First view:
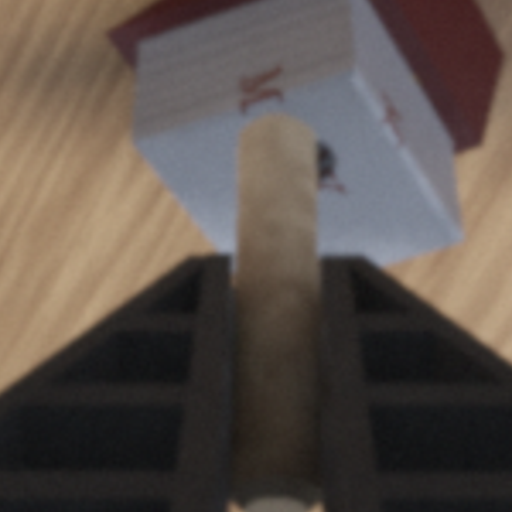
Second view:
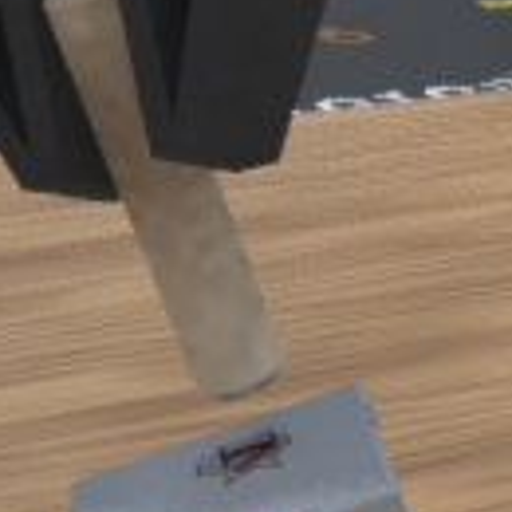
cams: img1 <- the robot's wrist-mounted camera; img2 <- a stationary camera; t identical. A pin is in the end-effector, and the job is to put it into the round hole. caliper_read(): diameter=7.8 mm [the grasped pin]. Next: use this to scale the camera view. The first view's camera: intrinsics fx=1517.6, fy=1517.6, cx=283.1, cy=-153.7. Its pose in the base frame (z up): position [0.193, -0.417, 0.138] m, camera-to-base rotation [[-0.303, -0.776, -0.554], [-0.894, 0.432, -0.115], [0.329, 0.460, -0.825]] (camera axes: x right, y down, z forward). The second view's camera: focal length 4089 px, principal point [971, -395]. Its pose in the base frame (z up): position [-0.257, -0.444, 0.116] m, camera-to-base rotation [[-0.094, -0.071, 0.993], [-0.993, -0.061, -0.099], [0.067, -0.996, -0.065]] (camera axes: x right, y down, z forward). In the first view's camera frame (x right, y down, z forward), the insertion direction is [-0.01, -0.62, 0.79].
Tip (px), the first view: [277, 129]
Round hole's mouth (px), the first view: [297, 163]
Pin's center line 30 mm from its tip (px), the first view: [276, 415]
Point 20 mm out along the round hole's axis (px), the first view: [301, 326]
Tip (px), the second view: [246, 384]
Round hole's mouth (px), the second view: [242, 454]
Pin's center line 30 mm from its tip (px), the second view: [120, 65]
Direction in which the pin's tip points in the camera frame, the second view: [0.31, 0.92, 0.24]
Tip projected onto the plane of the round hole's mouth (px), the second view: [257, 417]
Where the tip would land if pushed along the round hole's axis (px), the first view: [276, 107]

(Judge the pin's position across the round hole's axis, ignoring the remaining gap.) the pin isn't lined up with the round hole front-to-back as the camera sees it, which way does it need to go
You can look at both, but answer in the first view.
back, away from the camera

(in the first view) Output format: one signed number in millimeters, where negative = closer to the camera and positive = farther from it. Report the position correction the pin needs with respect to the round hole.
8.8

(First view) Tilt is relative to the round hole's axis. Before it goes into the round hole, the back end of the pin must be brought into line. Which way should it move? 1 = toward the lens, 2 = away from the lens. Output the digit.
1

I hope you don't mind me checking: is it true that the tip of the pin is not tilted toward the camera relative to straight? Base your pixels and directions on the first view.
No
